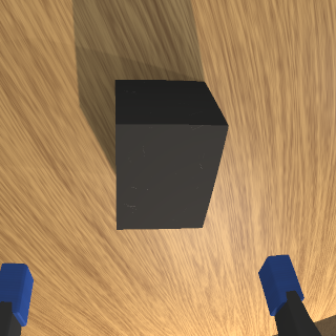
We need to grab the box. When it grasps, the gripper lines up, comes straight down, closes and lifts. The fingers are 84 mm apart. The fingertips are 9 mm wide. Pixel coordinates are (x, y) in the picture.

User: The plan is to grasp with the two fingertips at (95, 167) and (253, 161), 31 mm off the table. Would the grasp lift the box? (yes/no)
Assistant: yes
